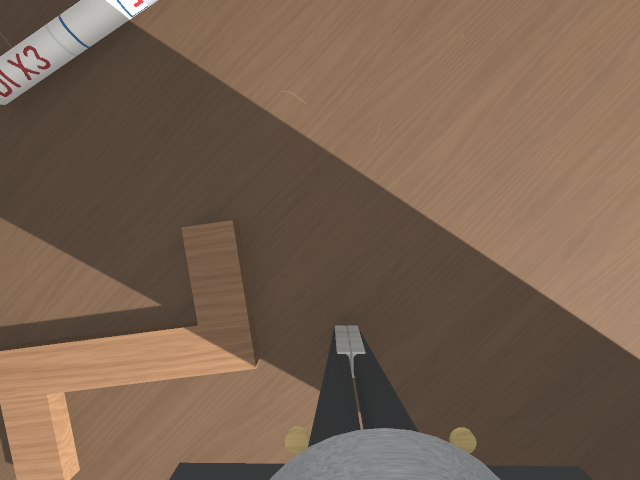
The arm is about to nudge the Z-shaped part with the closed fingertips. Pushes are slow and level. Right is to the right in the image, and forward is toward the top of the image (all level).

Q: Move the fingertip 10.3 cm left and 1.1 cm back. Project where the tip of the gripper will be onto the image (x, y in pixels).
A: [172, 352]

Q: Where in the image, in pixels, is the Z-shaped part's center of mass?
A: [127, 356]

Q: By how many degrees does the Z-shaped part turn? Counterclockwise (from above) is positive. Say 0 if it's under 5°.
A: 0
